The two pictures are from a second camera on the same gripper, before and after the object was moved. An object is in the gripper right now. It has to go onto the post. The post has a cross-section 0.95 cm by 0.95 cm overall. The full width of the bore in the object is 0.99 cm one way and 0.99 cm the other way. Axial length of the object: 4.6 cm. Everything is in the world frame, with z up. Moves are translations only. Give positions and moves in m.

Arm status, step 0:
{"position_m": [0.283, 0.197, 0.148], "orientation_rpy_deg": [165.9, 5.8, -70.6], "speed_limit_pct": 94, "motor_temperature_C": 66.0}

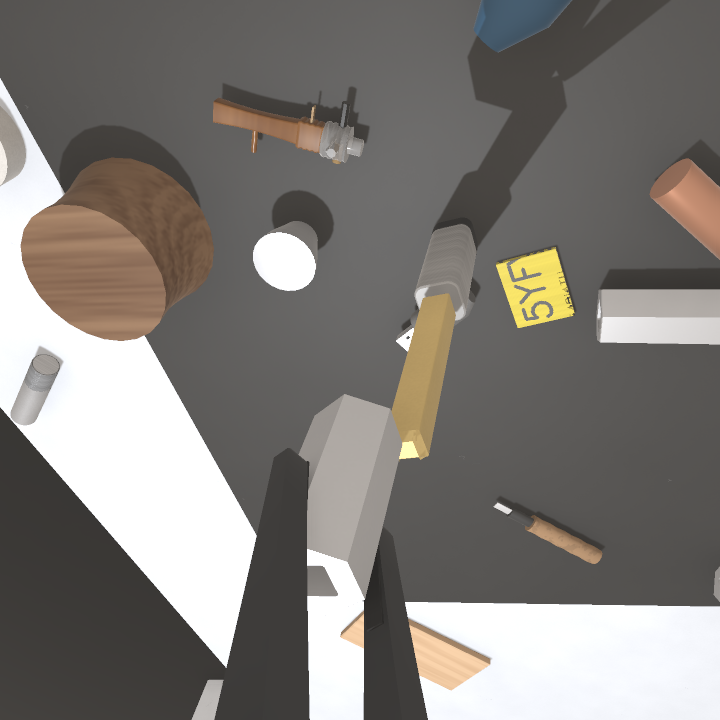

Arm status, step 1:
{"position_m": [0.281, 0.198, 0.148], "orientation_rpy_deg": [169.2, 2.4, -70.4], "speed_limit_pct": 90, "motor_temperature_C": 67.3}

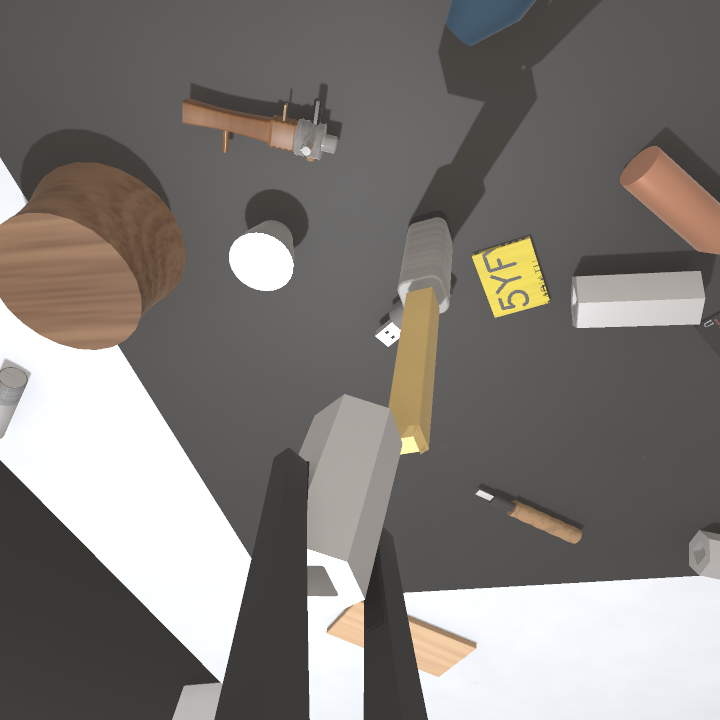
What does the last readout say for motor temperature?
67.3 C
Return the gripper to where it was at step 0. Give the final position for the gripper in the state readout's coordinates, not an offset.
[0.283, 0.197, 0.148]
